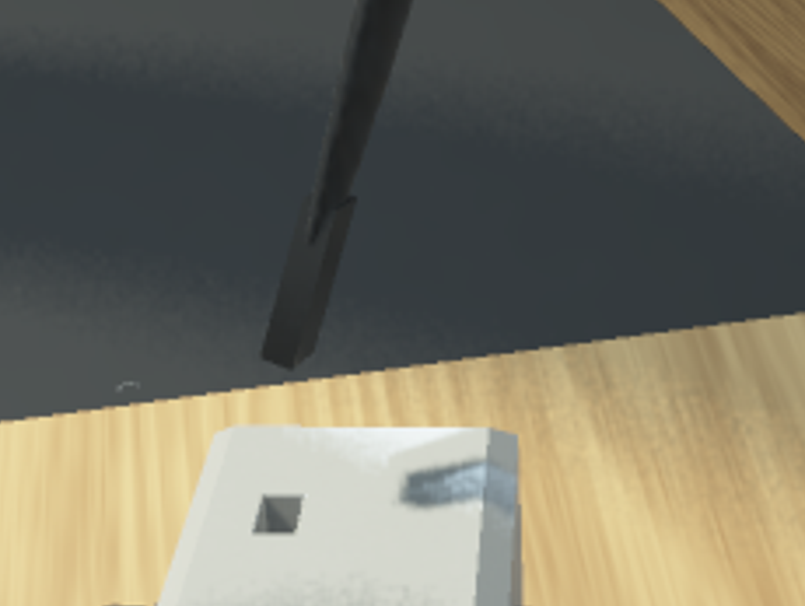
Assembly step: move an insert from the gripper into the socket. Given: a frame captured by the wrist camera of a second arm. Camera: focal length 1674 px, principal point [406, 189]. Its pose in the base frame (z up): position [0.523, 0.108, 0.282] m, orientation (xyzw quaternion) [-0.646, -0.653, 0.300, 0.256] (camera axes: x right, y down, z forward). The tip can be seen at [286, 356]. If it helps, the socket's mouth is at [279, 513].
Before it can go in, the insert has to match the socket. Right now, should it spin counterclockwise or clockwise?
counterclockwise
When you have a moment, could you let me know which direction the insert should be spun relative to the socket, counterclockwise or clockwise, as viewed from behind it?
Counterclockwise
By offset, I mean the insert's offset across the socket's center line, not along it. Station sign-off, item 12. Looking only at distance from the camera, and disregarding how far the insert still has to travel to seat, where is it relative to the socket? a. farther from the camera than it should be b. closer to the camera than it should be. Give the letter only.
a
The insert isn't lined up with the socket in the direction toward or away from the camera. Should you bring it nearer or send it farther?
Nearer
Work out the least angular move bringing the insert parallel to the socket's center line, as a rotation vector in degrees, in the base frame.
[17, 8, 6]
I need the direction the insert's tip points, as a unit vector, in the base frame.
[0.42, -0.30, -0.86]
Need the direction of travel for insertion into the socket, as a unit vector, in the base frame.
[0.30, 0.01, -0.95]
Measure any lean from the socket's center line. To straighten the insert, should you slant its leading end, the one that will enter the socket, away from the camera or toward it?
away
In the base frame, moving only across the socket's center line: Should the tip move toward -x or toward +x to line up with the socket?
+x
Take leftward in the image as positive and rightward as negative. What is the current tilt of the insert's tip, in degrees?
19°
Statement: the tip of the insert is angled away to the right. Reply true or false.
false
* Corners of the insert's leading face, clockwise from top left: [259, 358], [282, 340], [313, 353], [291, 371]
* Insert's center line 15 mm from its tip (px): [337, 173]
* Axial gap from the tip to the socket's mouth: 13.8 mm
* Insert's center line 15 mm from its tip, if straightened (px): [268, 176]
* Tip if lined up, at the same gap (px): [262, 363]
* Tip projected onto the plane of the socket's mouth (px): [302, 505]
